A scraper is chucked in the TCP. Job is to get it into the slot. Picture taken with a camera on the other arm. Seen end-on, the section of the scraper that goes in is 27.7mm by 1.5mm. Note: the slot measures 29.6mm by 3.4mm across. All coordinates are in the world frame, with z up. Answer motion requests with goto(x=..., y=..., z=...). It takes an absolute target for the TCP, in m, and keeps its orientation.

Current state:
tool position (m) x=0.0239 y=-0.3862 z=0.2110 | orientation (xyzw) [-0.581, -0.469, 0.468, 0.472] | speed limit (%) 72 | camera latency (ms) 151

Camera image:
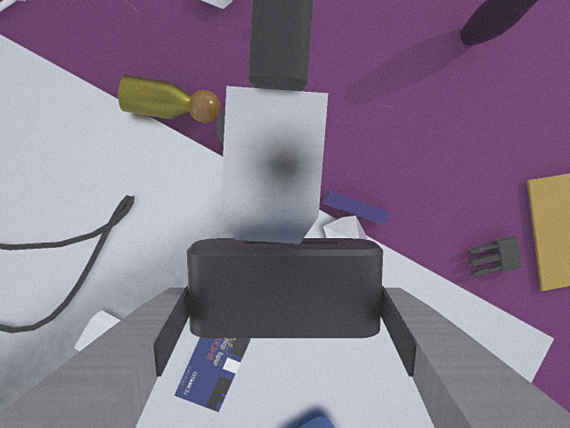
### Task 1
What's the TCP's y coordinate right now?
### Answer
-0.3862
